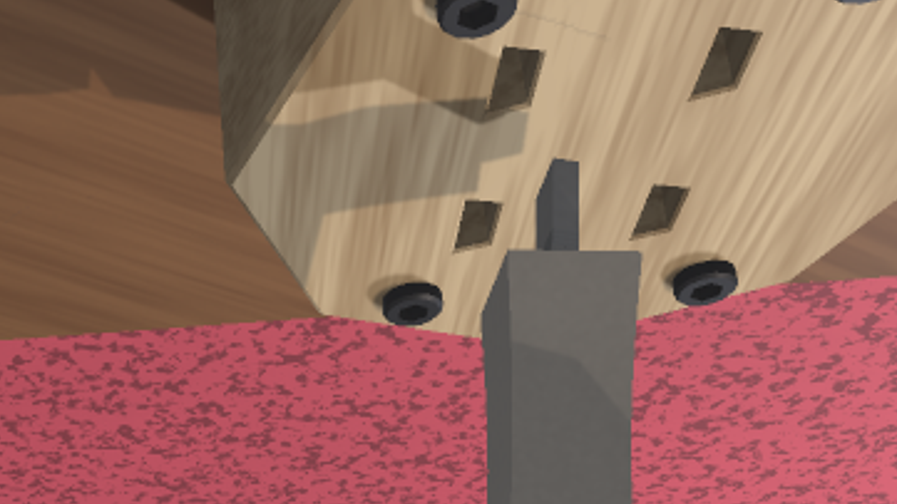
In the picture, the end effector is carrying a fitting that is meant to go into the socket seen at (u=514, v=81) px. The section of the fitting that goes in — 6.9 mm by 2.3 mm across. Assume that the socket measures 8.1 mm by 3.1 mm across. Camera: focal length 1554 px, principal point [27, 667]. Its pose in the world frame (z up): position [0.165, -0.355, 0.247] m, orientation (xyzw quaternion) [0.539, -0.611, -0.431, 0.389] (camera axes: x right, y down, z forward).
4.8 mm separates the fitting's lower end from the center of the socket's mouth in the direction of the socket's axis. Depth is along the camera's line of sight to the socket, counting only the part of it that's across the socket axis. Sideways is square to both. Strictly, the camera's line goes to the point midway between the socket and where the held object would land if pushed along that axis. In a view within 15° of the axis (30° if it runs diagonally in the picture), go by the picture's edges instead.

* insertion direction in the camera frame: [-0.01, -0.95, 0.33]
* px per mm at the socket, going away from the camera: 7.8
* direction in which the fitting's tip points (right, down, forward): [0.07, -0.98, 0.19]
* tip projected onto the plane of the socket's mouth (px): [550, 130]
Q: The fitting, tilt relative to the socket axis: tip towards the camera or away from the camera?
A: towards
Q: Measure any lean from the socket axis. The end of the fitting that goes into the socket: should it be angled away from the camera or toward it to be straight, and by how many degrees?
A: Away from the camera, 6°
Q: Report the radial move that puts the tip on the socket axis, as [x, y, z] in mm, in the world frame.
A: [6.7, 4.2, 0.0]
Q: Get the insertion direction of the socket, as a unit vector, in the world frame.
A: [0.00, 0.00, -1.00]
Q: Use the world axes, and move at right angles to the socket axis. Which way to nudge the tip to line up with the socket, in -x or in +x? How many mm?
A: +x, 6.7 mm
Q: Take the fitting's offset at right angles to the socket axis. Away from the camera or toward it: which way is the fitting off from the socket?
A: away
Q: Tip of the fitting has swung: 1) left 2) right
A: 2
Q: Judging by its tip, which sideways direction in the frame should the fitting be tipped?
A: Left
